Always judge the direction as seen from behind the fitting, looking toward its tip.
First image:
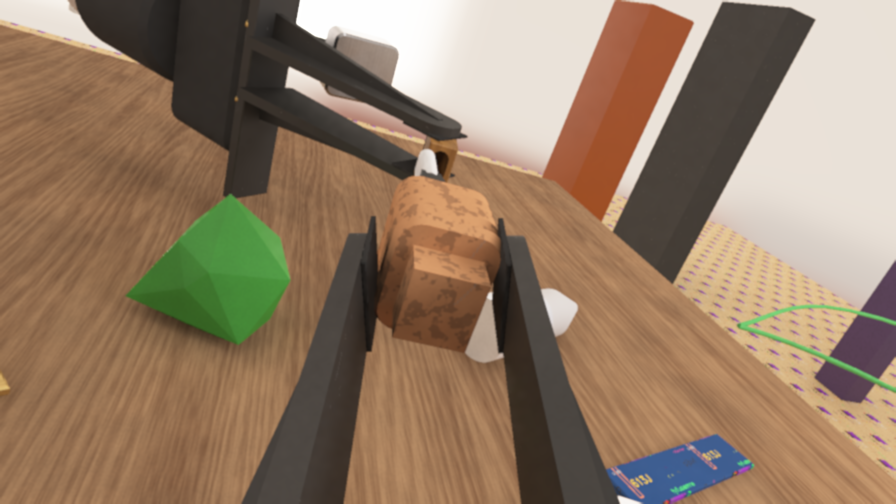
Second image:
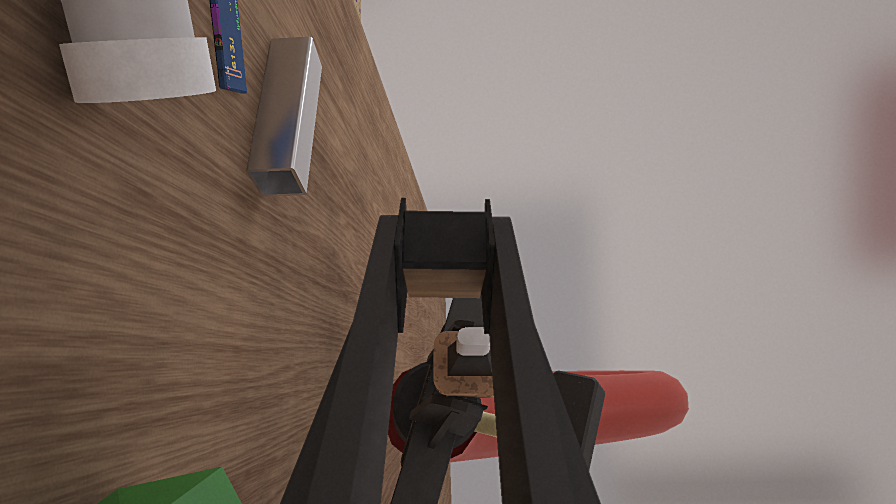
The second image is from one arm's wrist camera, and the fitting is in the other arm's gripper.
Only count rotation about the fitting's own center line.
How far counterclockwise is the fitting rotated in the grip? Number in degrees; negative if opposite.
-16
